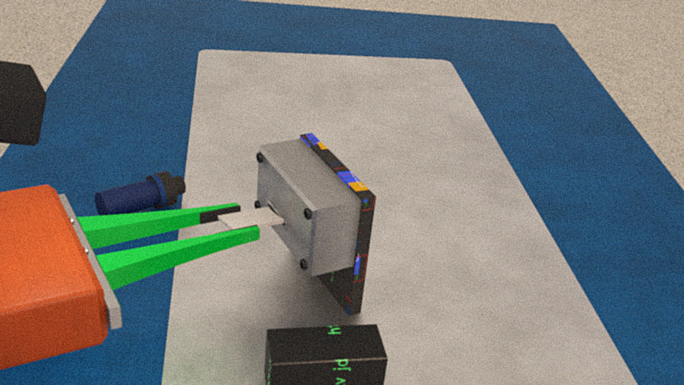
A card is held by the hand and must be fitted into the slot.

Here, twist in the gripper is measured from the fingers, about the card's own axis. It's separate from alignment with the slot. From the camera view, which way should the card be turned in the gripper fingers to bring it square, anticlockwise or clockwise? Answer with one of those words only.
clockwise

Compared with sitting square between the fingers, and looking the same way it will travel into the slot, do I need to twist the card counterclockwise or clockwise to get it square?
clockwise

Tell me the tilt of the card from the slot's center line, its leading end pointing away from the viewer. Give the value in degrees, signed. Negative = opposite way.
2

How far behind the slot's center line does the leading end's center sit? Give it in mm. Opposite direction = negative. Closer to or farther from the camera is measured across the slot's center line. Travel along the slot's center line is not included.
-0.2

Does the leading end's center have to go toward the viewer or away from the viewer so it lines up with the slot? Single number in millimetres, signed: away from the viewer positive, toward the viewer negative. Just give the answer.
0.2

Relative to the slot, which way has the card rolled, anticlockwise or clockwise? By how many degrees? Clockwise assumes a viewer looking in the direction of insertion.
12 deg anticlockwise

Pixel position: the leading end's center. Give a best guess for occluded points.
(275, 214)

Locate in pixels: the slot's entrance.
(275, 214)

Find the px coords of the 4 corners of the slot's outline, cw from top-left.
(267, 202), (284, 223), (284, 227), (267, 206)

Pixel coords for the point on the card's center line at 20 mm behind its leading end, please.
(244, 220)

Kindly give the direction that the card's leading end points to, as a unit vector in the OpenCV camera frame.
[0.87, -0.15, 0.46]

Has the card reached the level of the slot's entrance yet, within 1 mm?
yes

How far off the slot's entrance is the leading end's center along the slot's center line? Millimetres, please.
0.4 mm

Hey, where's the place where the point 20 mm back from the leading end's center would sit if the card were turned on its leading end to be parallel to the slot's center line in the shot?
(244, 221)

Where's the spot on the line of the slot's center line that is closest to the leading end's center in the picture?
(275, 214)
